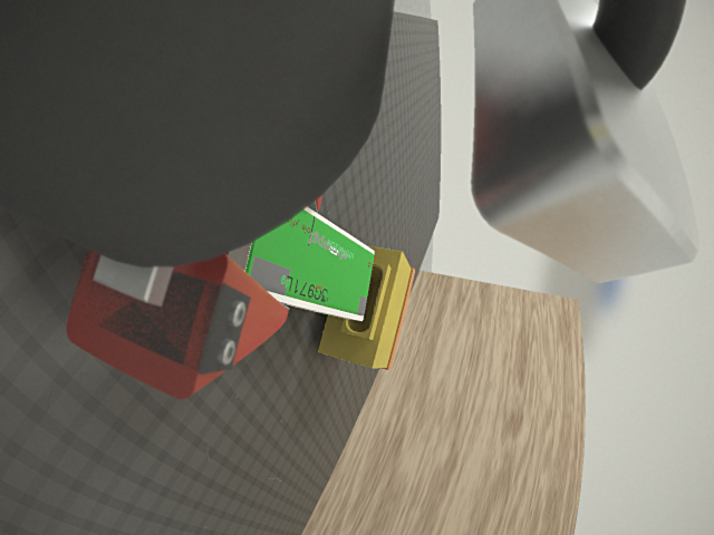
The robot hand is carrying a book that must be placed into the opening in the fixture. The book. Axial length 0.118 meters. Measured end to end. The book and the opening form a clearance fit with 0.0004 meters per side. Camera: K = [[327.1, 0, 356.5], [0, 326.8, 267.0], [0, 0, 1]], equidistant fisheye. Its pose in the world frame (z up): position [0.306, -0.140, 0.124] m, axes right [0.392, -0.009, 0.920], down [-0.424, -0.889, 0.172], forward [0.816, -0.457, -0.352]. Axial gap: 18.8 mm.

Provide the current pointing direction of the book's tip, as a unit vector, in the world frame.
[0.77, -0.61, 0.18]
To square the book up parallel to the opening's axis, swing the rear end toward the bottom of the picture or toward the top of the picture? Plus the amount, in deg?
1° up
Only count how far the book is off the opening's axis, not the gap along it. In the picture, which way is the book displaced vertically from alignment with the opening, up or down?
Up
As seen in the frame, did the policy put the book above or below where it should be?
Above
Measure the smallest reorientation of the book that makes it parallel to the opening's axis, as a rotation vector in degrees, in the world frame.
[7, 8, -4]
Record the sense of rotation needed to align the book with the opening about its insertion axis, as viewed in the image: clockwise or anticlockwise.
clockwise
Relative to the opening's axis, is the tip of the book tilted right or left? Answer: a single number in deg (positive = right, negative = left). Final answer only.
11
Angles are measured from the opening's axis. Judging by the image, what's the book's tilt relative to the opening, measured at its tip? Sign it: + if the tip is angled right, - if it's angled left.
11°
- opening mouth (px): (364, 298)
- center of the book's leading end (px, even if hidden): (359, 284)
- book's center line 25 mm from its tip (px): (343, 276)
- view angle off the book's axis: 31°
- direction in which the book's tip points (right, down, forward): [0.48, 0.25, 0.84]
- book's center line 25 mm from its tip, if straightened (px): (349, 275)
